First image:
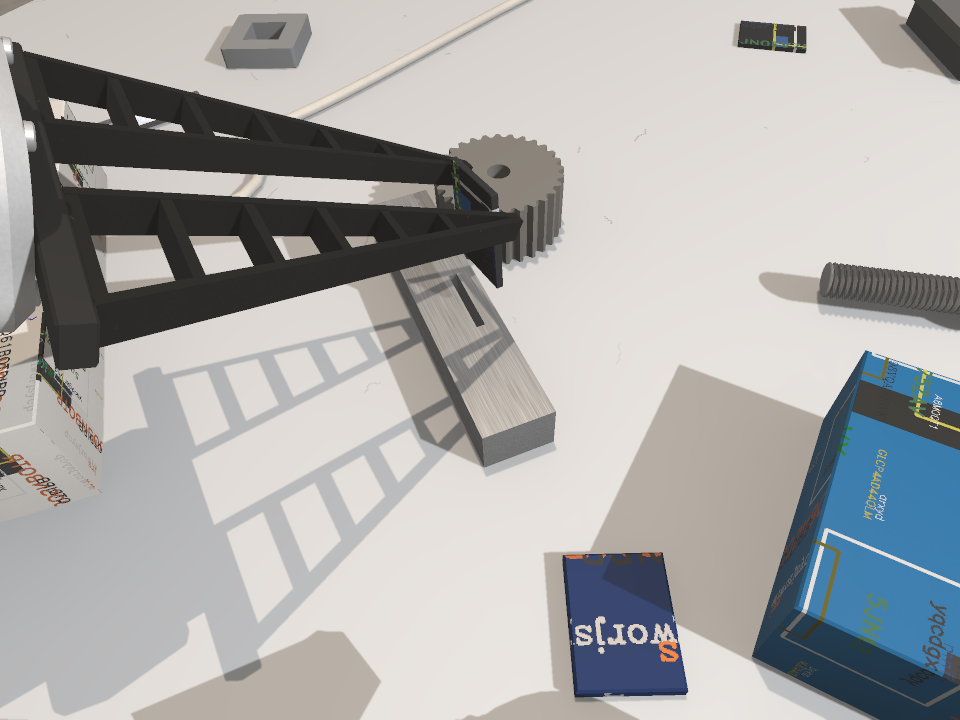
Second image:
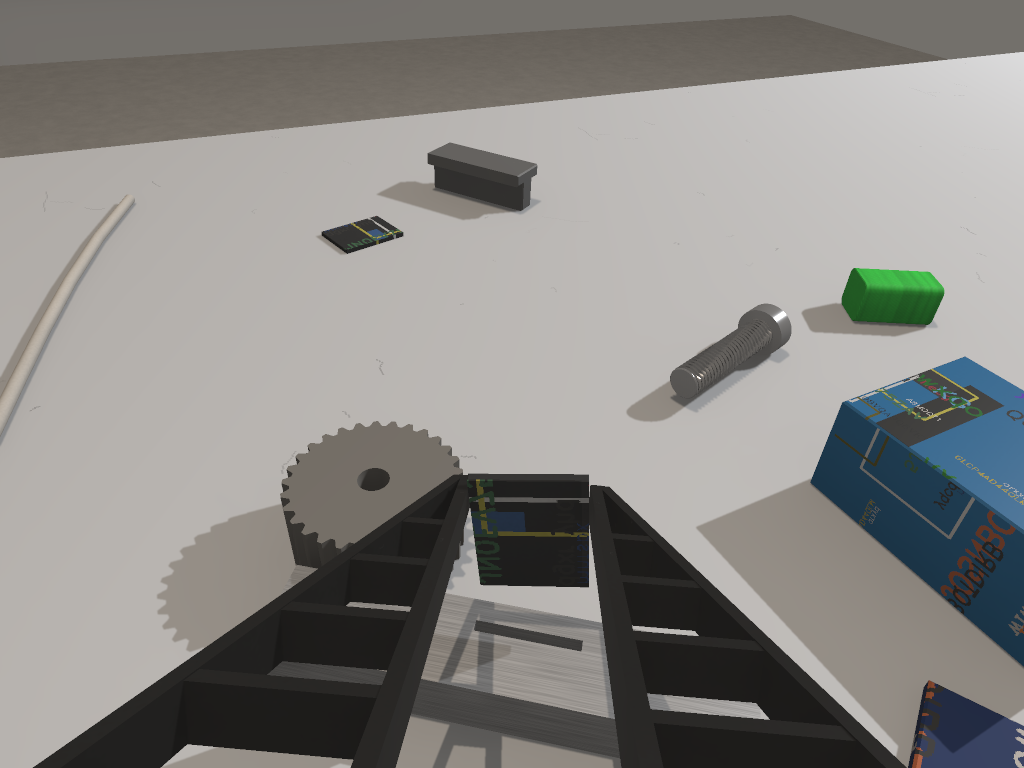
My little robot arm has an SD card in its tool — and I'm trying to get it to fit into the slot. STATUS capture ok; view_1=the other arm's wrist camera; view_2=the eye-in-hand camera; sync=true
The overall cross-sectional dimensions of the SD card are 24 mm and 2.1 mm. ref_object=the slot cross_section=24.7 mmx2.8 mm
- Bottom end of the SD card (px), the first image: (480, 267)
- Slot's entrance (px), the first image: (466, 299)
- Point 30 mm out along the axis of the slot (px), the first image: (460, 226)
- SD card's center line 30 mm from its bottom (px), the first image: (473, 181)
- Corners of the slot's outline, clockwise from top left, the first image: (448, 276), (456, 273), (485, 324), (476, 327)
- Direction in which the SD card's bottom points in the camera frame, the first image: [0.07, 0.70, 0.71]
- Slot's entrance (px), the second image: (528, 635)
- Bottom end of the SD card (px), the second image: (534, 583)
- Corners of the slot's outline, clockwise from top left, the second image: (476, 620), (583, 640), (581, 651), (473, 630)
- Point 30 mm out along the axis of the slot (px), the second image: (535, 548)
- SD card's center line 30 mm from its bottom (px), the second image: (528, 484)
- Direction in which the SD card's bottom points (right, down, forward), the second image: [0.06, 0.81, 0.58]
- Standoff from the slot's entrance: 12 mm
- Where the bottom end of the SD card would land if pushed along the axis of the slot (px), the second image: (531, 614)
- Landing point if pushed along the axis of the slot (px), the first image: (482, 294)
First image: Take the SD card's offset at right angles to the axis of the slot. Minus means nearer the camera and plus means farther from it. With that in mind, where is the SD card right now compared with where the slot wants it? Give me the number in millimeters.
+2 mm
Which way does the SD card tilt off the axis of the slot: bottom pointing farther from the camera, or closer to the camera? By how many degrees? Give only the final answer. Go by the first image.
Closer, 6°
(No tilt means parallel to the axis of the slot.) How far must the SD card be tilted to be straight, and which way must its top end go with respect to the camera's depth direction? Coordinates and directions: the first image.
6 degrees, top end toward the camera
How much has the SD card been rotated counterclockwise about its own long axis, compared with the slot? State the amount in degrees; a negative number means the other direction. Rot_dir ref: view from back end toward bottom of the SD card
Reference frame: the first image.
7
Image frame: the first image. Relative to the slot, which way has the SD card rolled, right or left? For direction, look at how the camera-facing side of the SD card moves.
Right
